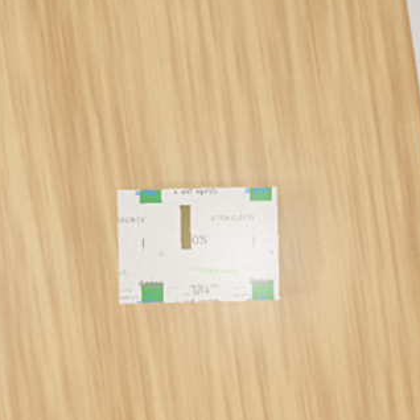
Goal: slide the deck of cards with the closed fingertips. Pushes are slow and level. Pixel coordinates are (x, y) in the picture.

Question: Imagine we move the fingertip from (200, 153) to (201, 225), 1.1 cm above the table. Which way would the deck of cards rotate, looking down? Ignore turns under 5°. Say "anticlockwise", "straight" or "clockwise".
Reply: straight
